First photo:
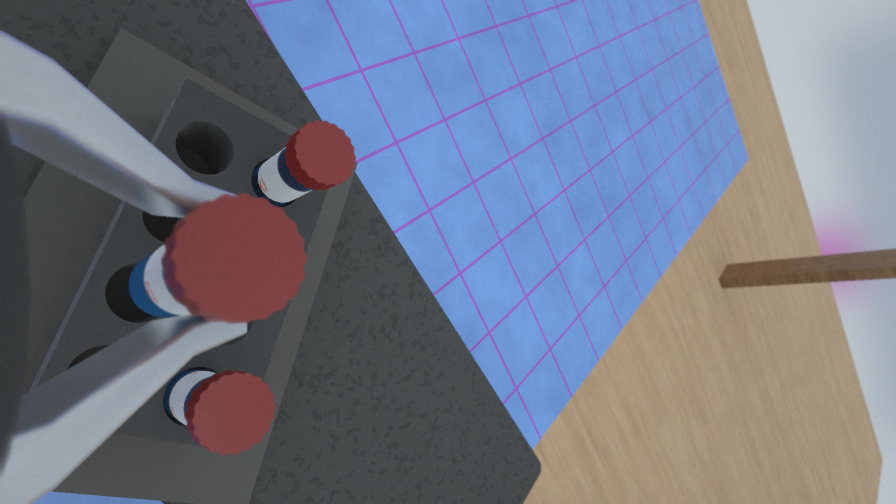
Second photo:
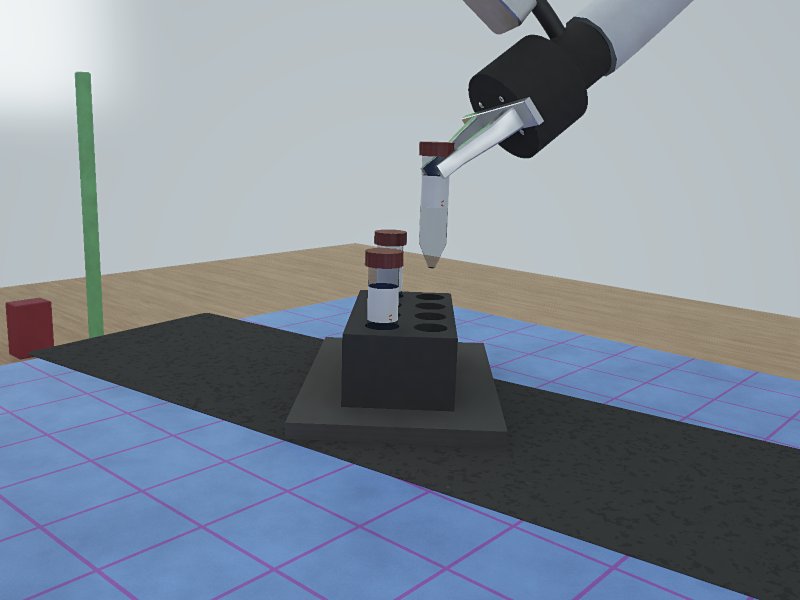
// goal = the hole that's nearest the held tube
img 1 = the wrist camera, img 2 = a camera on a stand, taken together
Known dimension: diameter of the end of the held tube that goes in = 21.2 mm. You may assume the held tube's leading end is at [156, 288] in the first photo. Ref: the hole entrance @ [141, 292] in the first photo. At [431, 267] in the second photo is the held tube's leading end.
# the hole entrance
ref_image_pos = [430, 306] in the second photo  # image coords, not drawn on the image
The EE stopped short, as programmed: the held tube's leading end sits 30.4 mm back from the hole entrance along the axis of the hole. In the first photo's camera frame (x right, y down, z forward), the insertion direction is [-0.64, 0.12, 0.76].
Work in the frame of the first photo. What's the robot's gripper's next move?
It's lined up and straight, so guide it straight in.
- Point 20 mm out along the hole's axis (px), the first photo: [150, 289]
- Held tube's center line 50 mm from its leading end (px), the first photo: [191, 276]
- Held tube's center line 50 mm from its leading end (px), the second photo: [434, 202]
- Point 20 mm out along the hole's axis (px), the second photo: [431, 280]
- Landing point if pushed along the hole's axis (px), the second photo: [429, 306]
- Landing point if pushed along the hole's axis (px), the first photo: [141, 293]
